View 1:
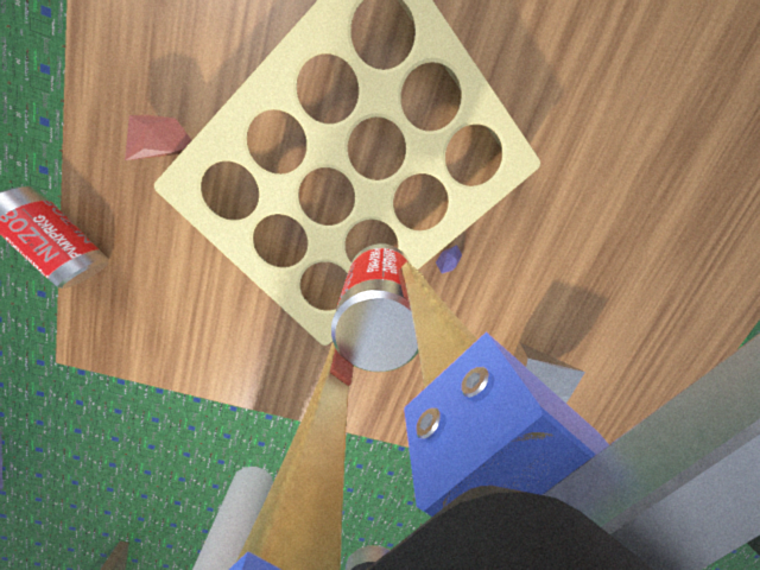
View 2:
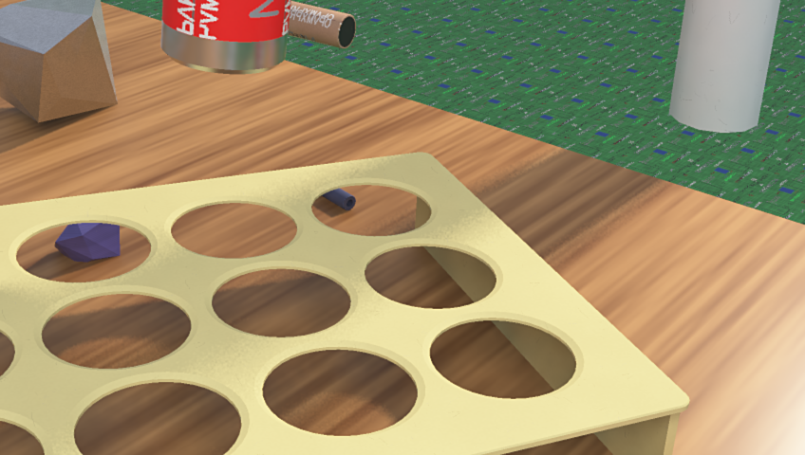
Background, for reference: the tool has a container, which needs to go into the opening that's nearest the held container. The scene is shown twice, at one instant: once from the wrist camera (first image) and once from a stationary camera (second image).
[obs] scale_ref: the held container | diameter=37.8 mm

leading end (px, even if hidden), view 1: (381, 274)
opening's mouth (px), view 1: (371, 246)
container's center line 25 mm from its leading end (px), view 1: (380, 290)
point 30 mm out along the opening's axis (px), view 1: (372, 256)
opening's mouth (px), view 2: (234, 225)
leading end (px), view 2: (223, 56)
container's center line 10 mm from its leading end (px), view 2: (225, 24)
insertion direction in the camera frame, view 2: [-0.05, 0.89, 0.45]
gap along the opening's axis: 54.9 mm
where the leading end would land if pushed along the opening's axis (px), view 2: (225, 216)
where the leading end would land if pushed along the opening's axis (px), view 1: (379, 253)
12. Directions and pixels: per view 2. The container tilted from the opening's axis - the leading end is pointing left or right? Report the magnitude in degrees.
5° left
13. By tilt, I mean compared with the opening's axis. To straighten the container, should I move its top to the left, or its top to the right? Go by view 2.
Top to the left
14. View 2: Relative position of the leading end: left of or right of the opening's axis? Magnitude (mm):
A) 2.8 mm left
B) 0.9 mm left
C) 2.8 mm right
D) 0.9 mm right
A
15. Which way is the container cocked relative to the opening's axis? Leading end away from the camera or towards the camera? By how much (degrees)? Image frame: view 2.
2° towards
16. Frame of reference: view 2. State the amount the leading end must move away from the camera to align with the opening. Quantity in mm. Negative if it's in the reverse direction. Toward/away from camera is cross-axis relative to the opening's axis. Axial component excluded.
-6.7
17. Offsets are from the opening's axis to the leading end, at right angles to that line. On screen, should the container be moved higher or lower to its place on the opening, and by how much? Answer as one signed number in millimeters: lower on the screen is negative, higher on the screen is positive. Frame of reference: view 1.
+4.8 mm
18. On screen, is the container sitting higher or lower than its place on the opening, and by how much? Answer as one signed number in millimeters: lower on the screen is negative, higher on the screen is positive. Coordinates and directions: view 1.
-4.8 mm
